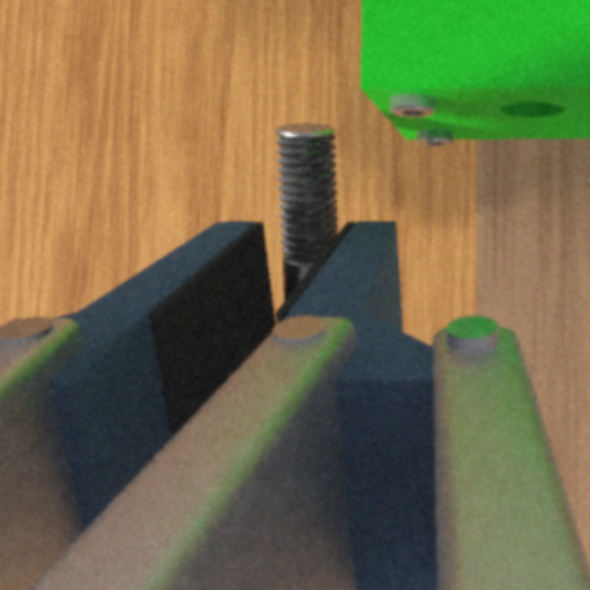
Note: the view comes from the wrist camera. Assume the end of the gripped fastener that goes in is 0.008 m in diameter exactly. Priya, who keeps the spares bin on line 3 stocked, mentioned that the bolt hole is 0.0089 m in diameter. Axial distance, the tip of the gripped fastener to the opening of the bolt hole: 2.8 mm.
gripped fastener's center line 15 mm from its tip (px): (309, 233)
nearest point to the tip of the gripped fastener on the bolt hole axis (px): (532, 130)
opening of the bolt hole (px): (532, 110)
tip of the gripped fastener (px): (305, 127)
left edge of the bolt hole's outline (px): (500, 109)
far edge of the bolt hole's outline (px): (527, 117)
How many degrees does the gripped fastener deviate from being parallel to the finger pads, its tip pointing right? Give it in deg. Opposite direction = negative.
+3
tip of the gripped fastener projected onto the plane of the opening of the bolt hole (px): (306, 107)
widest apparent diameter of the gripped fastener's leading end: 59 px
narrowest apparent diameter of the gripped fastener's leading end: 10 px
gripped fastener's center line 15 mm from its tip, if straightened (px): (303, 239)
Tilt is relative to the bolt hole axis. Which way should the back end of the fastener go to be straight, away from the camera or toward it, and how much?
Toward the camera, 22 degrees.
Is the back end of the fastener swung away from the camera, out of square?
Yes
